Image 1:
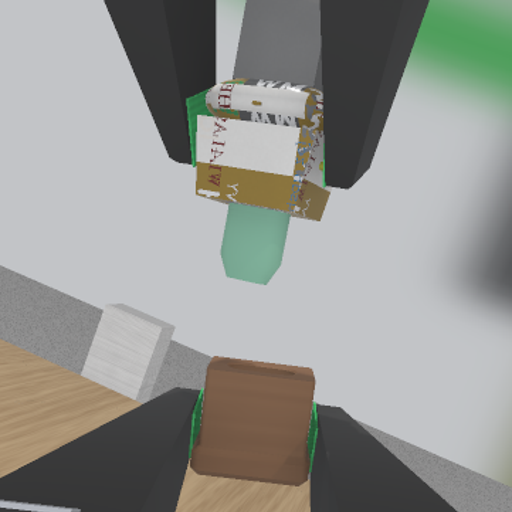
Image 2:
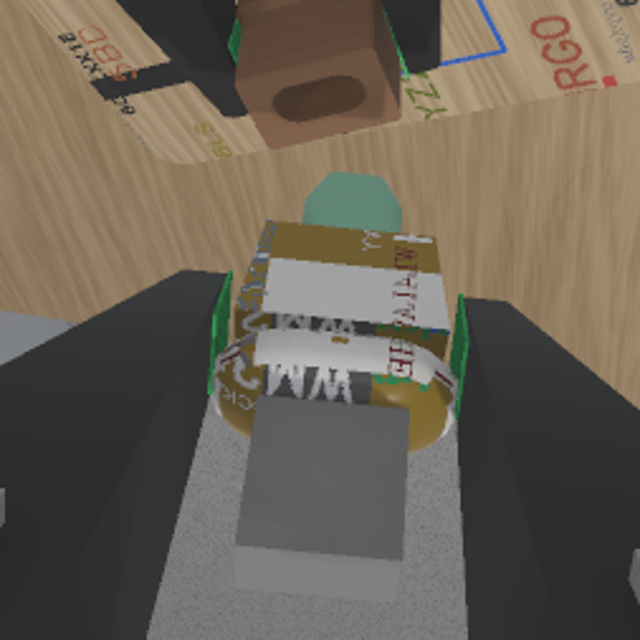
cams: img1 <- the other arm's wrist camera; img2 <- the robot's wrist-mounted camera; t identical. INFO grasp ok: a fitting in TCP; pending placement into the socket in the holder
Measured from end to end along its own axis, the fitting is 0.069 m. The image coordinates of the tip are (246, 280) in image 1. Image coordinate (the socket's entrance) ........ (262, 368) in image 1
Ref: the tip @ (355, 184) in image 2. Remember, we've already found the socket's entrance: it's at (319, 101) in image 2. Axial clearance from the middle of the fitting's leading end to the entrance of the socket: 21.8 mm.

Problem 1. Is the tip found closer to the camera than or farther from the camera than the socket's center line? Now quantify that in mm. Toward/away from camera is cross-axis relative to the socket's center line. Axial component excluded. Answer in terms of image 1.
2.0 mm farther

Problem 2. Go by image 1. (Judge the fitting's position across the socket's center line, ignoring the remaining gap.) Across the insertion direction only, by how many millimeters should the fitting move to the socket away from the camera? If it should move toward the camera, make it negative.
-2.0 mm

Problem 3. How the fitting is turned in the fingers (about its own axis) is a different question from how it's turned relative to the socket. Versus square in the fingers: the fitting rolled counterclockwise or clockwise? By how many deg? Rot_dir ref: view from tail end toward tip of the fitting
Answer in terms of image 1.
0.0 deg

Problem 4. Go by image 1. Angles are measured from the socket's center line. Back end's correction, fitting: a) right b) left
b

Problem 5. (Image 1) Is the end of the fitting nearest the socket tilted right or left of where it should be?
left

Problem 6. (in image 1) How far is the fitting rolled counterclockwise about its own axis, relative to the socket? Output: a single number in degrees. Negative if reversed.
-22.5

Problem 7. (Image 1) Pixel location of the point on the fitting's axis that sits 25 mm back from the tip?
(264, 182)

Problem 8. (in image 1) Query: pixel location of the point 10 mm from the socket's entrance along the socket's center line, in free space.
(266, 330)

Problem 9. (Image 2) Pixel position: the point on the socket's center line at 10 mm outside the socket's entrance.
(317, 138)

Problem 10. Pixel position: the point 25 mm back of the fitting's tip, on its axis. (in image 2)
(344, 301)

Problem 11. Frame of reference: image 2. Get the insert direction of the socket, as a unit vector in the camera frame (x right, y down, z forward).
[0.00, -0.71, 0.70]

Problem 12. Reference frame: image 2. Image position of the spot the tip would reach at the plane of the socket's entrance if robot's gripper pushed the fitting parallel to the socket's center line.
(357, 99)

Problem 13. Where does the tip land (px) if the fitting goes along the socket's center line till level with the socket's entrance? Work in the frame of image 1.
(236, 363)

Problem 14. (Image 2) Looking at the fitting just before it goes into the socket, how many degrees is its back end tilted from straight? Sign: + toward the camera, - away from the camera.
-1.6°

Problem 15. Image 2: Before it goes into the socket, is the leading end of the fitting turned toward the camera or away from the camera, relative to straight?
toward

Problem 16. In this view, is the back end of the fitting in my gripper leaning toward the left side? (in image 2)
Yes

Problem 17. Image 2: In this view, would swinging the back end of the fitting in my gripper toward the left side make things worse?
Yes

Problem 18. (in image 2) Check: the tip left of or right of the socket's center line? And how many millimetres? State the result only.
7.0 mm right
